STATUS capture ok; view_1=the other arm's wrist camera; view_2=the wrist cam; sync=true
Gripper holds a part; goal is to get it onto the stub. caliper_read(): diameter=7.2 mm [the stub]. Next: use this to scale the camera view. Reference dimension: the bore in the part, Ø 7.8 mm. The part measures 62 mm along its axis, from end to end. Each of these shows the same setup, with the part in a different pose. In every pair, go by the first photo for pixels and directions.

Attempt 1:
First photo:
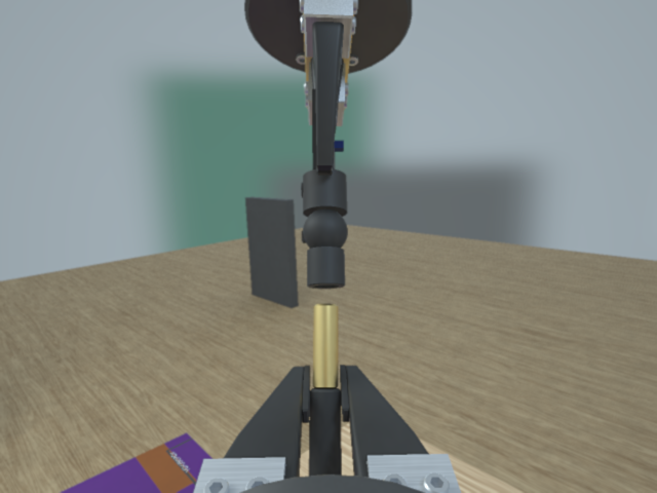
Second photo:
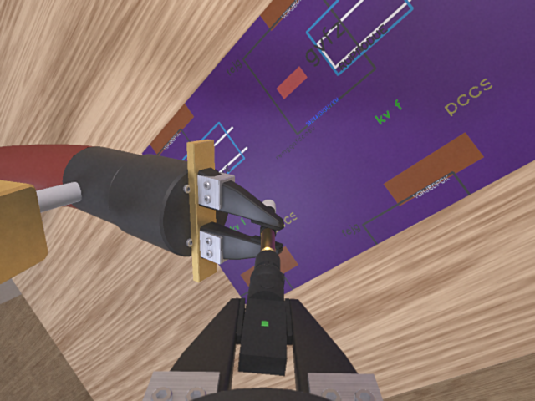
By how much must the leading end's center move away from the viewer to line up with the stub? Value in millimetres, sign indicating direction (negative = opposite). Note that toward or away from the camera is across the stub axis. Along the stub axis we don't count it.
0.0

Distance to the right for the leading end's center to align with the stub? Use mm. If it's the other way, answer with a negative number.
-0.1
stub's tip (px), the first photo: x=325, y=304
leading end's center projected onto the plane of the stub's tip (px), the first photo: x=326, y=304
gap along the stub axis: 5.4 mm

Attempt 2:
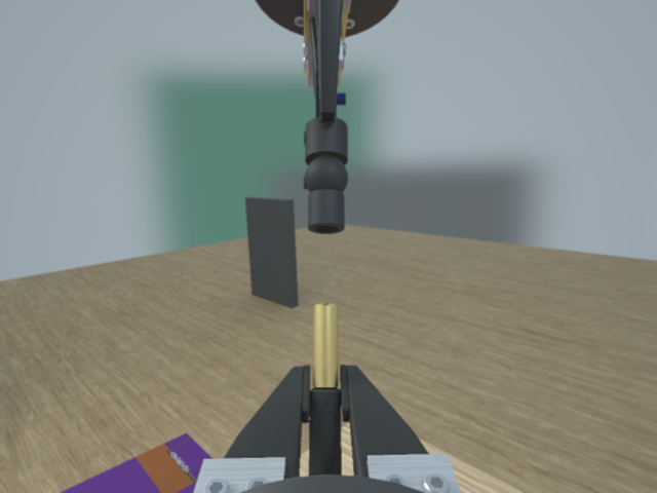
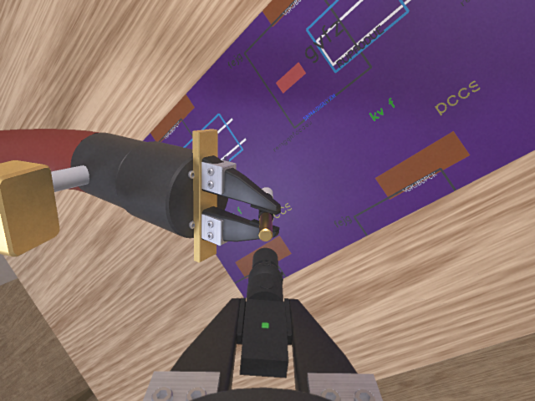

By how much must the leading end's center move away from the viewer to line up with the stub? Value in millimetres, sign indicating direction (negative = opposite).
0.0

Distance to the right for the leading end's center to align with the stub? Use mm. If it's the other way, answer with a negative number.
0.0
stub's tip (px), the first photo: x=325, y=304
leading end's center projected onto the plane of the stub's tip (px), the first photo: x=325, y=304
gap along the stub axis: 23.1 mm

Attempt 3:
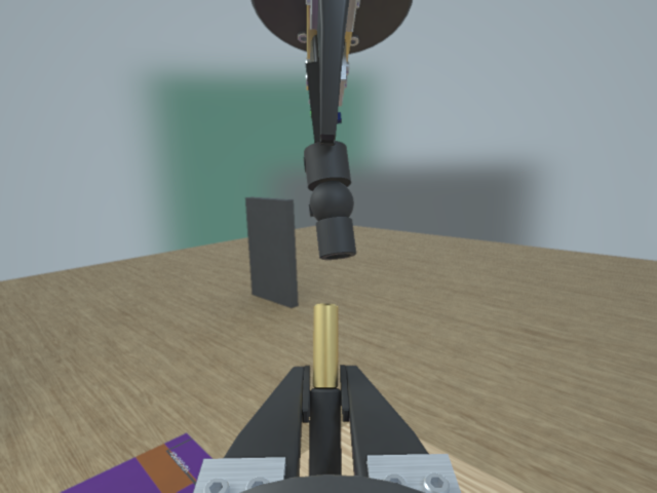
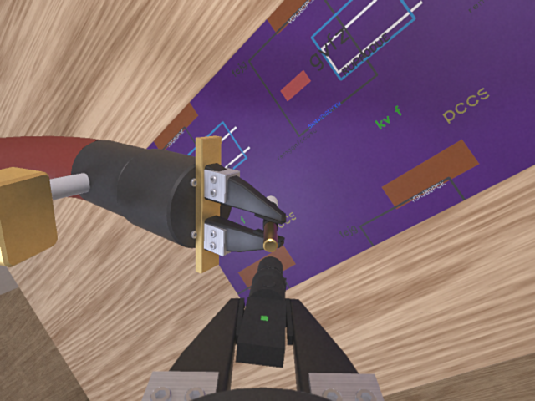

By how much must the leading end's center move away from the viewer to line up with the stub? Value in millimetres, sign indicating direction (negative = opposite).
-0.4

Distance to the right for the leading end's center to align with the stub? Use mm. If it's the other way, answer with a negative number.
-3.7
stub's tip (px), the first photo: x=325, y=304
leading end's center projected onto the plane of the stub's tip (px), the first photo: x=338, y=304
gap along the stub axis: 14.6 mm

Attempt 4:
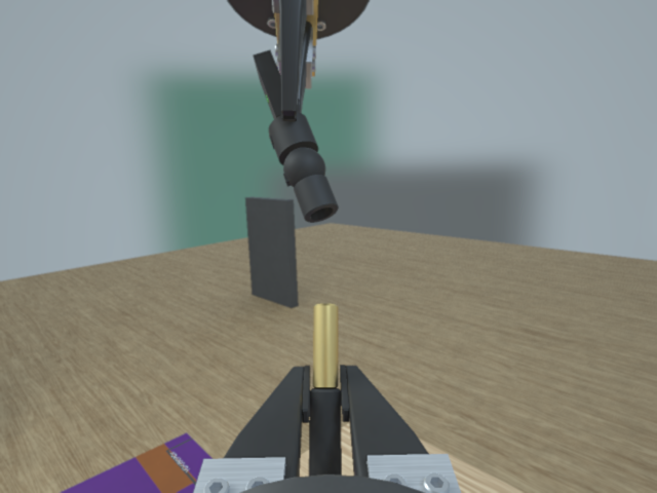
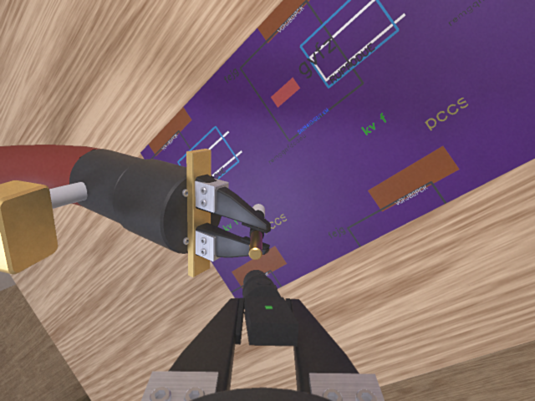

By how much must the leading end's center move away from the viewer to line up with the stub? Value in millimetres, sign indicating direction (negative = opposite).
-1.1

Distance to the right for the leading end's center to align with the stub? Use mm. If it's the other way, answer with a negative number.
+1.4
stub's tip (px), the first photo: x=325, y=304
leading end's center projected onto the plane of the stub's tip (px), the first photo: x=321, y=305
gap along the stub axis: 28.4 mm
